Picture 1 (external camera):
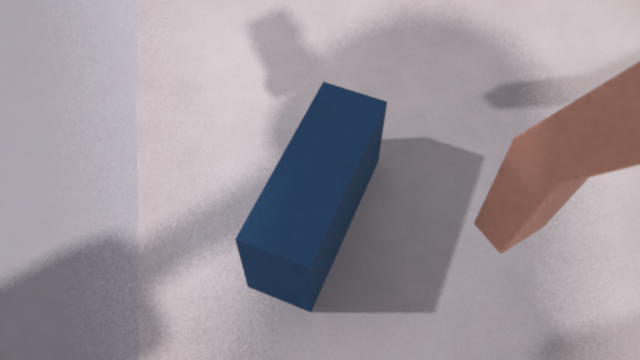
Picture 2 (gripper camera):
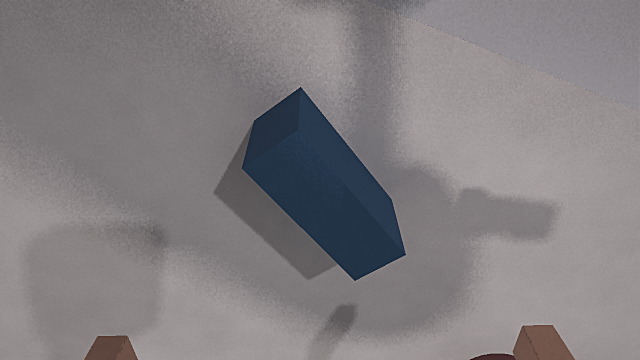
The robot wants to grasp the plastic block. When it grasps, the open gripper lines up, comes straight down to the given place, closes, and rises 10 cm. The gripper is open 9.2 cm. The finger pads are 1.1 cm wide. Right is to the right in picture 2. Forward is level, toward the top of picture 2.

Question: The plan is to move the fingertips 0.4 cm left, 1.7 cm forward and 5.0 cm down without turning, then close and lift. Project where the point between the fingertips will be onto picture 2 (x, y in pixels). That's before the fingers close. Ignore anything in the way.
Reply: [308, 172]

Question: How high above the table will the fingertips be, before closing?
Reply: 2.0 cm

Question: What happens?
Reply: It's held firmly, and lifts cleanly.
